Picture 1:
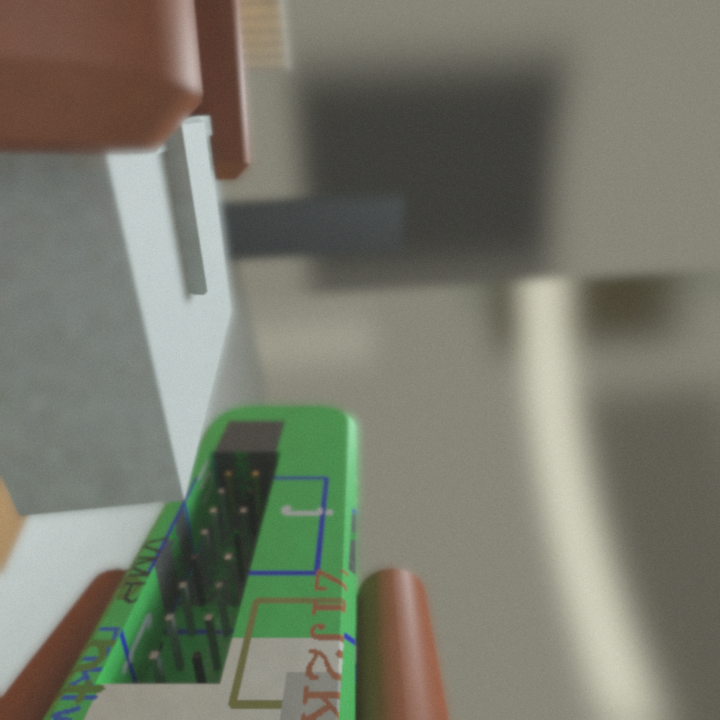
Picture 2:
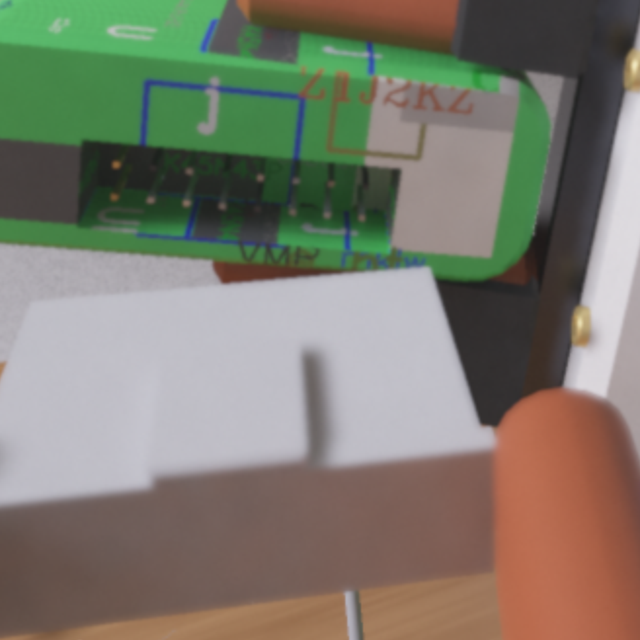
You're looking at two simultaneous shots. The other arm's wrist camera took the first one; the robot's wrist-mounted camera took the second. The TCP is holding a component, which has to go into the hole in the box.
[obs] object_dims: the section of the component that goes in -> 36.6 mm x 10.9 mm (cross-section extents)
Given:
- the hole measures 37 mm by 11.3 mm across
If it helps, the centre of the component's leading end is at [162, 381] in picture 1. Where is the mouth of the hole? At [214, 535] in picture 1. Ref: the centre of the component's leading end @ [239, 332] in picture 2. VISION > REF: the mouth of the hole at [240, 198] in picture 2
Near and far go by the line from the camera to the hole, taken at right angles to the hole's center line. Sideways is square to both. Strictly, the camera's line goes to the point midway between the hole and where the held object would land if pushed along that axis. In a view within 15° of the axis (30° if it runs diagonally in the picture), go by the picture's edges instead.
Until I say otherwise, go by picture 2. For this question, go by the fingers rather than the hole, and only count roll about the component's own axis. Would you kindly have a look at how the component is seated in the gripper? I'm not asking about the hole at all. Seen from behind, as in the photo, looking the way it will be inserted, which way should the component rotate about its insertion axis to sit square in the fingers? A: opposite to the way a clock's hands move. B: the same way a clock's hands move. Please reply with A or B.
A
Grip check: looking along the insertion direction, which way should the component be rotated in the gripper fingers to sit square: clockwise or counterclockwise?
Counterclockwise
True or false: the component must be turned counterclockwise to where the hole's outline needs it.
False
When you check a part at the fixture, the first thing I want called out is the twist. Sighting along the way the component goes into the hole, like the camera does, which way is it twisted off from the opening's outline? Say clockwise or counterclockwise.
counterclockwise
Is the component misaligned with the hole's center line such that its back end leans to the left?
no
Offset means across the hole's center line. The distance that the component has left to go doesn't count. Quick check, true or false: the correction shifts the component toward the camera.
True
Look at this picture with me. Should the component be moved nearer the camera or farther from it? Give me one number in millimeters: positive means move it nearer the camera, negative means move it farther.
+2 mm
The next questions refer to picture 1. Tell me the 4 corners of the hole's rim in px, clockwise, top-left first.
[211, 451], [281, 451], [220, 684], [95, 684]
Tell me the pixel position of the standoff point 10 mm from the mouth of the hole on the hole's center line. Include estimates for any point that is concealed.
[204, 469]
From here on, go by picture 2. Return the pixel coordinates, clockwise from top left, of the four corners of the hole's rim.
[81, 139], [402, 168], [389, 253], [76, 227]
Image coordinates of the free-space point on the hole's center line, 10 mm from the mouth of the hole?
[231, 242]
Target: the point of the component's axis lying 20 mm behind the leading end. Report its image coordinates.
[234, 496]
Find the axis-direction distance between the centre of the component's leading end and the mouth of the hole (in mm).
23 mm
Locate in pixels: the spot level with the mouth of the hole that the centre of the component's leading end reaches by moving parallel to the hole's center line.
[257, 215]
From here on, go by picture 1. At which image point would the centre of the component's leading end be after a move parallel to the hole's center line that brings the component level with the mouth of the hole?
[192, 548]
